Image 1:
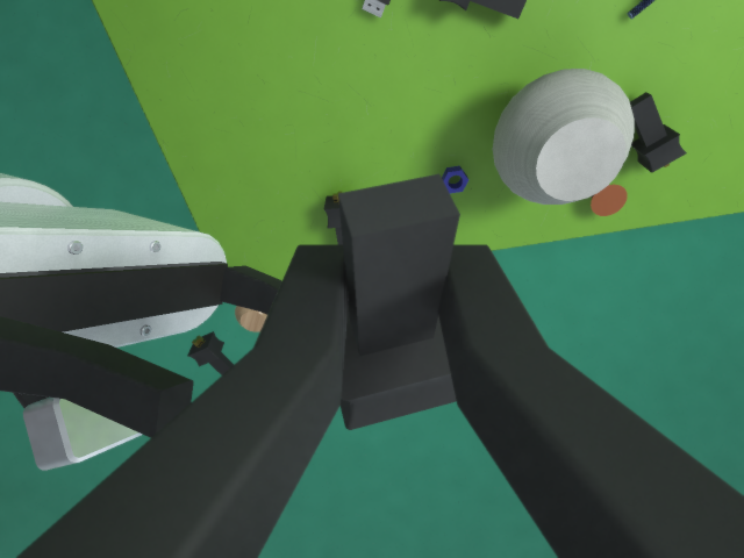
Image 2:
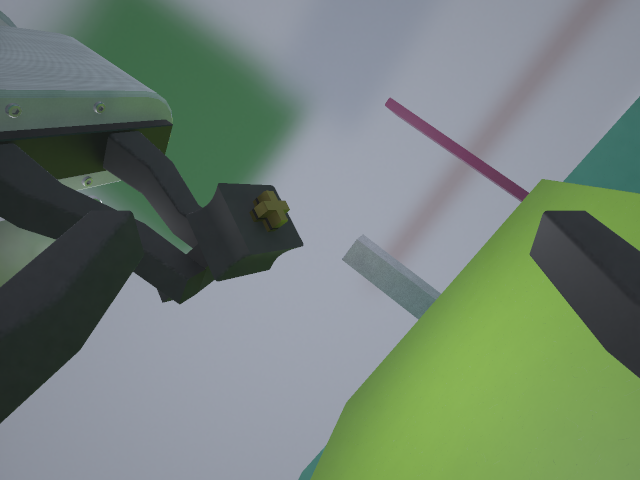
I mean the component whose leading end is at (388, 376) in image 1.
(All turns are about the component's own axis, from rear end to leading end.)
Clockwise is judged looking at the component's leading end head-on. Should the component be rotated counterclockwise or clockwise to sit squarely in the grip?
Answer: counterclockwise
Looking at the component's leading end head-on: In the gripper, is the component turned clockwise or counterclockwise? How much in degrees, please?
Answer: clockwise, 15 deg
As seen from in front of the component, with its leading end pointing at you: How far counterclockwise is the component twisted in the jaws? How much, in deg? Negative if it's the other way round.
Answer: -15
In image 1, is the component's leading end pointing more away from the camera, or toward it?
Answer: away
